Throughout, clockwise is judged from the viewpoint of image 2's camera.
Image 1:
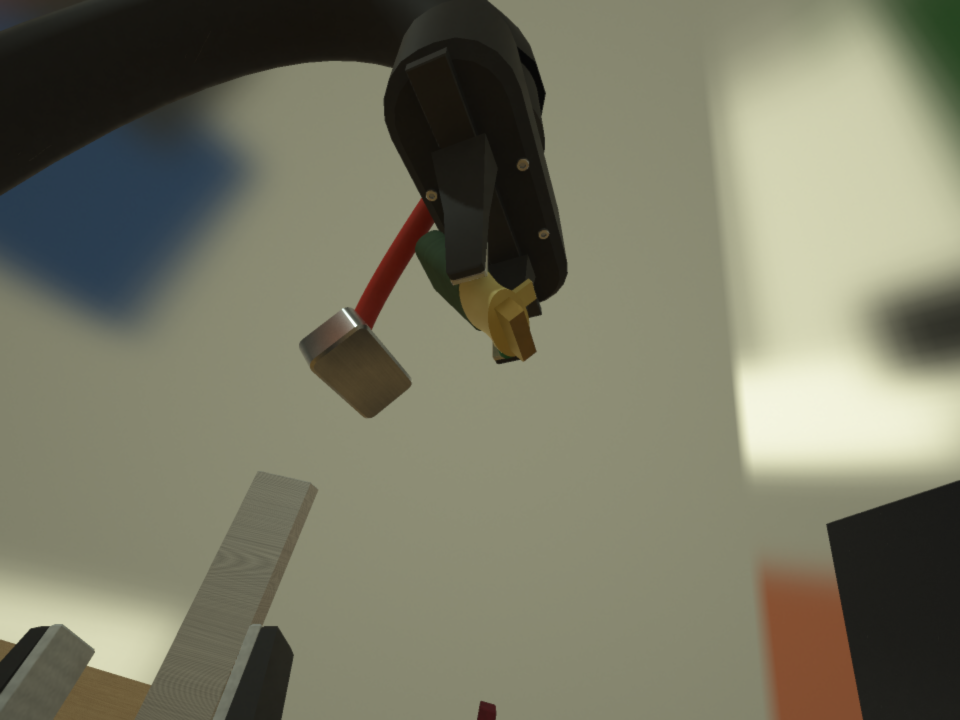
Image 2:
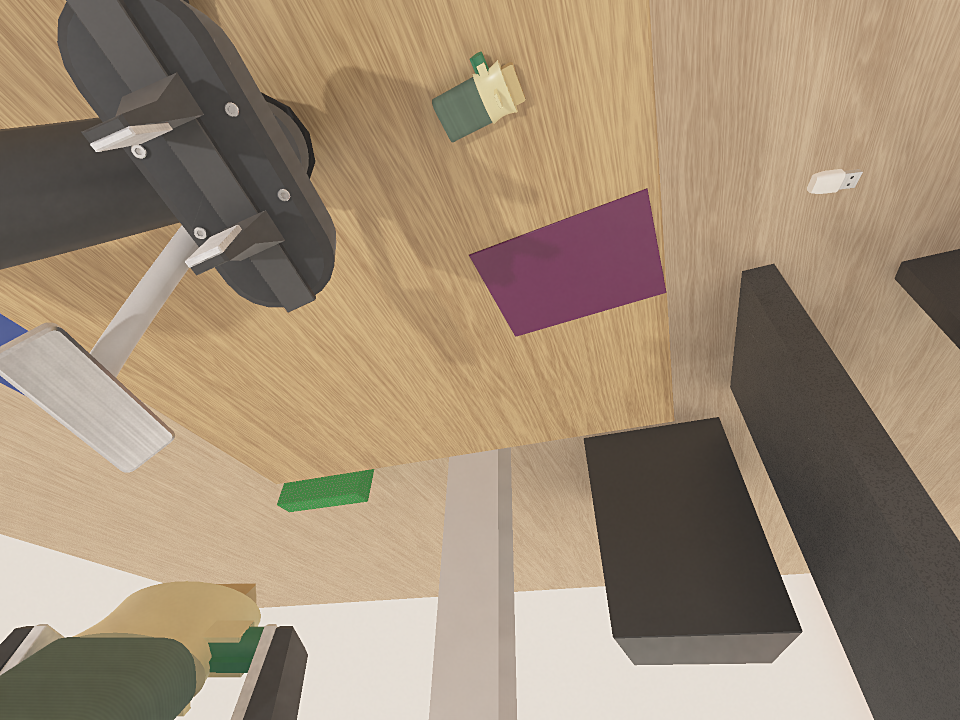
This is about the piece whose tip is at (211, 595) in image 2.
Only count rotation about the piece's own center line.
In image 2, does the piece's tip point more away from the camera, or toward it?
away

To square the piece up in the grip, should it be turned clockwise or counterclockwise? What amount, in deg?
clockwise, 2°
